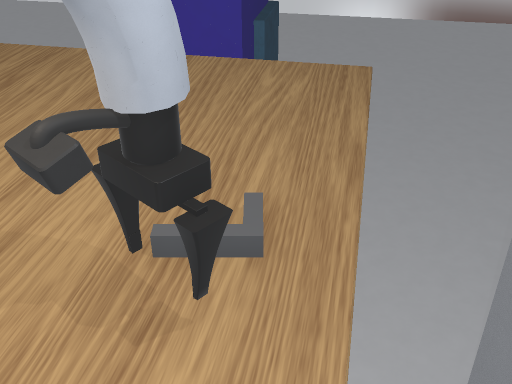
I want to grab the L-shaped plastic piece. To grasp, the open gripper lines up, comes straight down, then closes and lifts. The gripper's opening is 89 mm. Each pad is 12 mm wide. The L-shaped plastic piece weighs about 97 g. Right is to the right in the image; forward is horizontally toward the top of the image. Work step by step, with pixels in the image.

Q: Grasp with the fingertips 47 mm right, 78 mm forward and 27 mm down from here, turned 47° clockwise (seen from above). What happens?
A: Open fingertips: [221, 270] and [225, 219]
Their height above the table: 10 mm
Way in: clear.
The fingers overlap it by 18 mm from their tips.
Width at the pads: 21 mm
Once gripped, the pads press on it head-on.
Weight: about 97 g
Center of mass: [224, 232], 15 mm horizontally from the middle of where it's gripped
The pads can hold that.
Answer: It's held firmly, and lifts cleanly.
